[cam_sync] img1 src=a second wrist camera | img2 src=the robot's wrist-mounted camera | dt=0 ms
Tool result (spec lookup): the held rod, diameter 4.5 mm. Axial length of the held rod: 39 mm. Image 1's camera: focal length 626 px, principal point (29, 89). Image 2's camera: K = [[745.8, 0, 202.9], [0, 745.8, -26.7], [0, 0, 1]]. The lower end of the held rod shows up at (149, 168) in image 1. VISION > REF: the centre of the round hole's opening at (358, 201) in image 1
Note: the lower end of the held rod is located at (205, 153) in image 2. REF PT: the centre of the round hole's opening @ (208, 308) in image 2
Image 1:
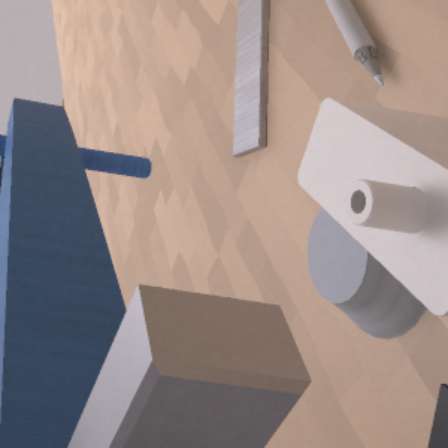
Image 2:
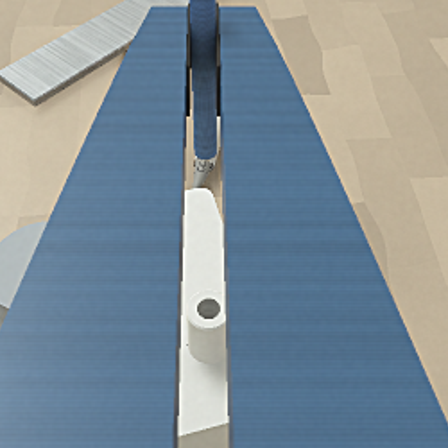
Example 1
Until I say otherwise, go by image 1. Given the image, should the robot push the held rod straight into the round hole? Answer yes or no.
Yes. It's lined up and straight, so push it straight in.
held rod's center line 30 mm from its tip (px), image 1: (14, 147)
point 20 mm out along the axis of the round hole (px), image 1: (274, 188)
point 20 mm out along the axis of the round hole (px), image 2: (207, 251)
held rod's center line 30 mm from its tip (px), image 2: (203, 30)
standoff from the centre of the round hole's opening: 49 mm
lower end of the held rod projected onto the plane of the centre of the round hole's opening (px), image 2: (208, 308)
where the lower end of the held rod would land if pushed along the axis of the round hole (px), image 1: (357, 201)
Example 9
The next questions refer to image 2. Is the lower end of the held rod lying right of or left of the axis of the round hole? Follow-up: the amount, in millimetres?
0 mm
